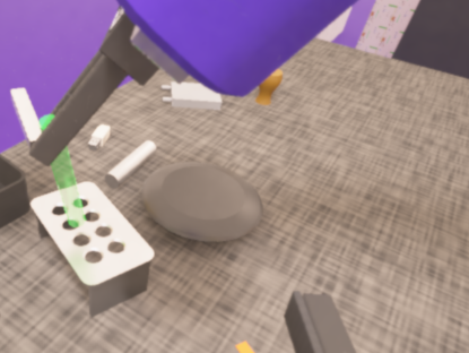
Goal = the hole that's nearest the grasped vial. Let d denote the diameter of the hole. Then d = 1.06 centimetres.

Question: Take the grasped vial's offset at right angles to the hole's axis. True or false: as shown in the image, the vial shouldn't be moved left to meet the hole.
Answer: True
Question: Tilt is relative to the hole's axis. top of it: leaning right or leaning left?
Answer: left
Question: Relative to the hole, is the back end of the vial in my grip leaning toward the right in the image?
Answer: No
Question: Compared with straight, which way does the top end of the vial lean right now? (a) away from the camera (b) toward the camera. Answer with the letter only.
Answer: b
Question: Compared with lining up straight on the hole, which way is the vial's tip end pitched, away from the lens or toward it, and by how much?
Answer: Away from the lens, 10°
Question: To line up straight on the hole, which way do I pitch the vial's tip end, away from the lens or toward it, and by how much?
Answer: Toward the lens, 10°
